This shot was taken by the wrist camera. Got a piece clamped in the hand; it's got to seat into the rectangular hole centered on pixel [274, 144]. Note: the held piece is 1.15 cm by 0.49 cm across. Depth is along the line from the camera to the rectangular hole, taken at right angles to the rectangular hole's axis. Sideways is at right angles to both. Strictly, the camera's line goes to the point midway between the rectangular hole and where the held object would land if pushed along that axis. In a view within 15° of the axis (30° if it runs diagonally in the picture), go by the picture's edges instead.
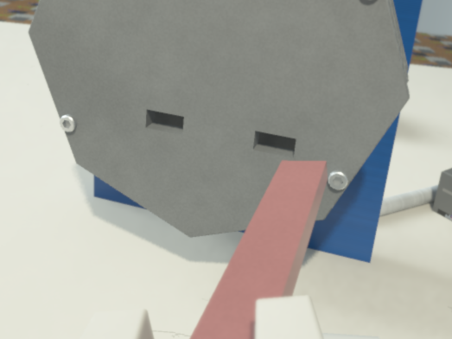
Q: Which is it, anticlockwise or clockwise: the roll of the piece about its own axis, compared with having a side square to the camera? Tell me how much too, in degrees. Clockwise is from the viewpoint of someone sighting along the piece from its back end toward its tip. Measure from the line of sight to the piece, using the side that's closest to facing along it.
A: Anticlockwise, 25°

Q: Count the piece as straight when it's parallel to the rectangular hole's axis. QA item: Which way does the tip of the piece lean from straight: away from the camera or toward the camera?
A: The tip leans 2° toward the camera.

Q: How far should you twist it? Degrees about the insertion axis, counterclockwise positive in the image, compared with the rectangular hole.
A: -12

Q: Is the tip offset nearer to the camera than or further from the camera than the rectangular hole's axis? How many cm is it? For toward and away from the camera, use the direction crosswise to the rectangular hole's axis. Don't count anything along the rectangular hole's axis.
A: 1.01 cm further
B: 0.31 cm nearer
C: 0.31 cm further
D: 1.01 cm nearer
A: D

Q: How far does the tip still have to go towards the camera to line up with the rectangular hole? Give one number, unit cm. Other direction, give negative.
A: -1.01
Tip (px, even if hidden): [304, 168]
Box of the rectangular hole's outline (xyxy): [252, 130, 296, 158]
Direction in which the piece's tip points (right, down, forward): [0.25, -0.30, 0.92]
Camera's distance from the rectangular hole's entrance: 16.4 cm
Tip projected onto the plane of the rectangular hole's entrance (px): [319, 134]
